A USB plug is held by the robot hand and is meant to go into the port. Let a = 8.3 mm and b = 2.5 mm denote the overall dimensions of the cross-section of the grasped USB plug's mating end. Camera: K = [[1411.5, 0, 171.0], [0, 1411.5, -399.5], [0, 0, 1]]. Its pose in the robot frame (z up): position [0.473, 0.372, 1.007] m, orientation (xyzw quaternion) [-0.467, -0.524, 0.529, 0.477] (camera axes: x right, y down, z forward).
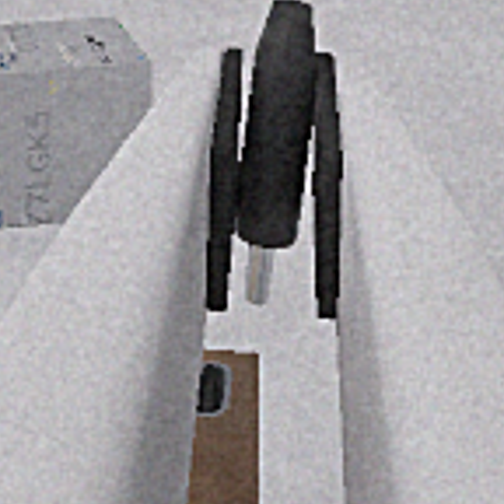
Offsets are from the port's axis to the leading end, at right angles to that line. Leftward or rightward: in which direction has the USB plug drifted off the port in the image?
Rightward
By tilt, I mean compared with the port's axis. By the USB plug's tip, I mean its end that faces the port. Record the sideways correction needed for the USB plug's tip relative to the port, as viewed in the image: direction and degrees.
Right, 7°
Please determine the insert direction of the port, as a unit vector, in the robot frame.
[0.00, 0.00, -1.00]
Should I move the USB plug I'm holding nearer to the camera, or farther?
I should move it nearer.
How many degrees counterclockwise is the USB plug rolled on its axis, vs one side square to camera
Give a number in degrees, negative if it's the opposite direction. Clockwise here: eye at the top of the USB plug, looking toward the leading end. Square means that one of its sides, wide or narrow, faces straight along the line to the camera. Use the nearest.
2
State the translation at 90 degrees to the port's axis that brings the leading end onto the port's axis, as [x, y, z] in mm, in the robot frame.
[5.4, -4.6, 0.0]
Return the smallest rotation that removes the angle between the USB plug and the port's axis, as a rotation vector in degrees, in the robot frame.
[7, 0, 0]
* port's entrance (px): [208, 388]
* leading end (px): [256, 287]
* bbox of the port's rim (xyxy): [189, 365, 226, 413]
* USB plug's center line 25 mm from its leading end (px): [287, 49]
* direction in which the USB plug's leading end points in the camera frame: [-0.13, 0.99, -0.01]
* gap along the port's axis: 0.79 cm
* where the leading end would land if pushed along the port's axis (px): [256, 363]
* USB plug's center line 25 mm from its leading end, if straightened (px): [257, 47]
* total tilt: 7 degrees
